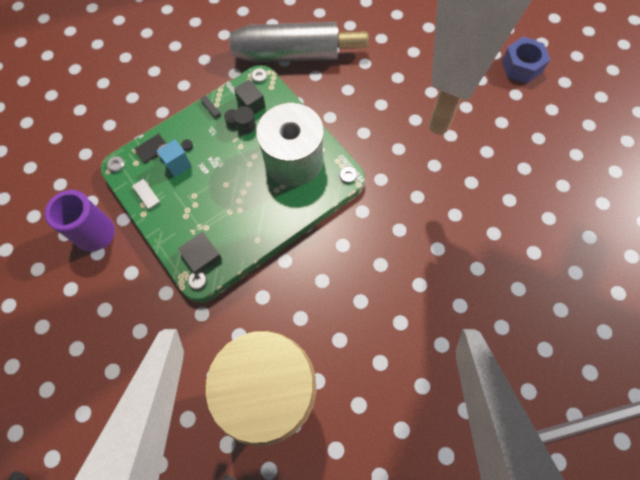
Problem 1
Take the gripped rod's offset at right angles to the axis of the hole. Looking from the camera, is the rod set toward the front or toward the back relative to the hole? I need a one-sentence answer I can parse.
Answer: It is set toward the front.
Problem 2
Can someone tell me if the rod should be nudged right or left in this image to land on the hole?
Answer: It should be nudged left.
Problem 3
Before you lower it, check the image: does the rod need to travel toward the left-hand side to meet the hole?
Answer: Yes
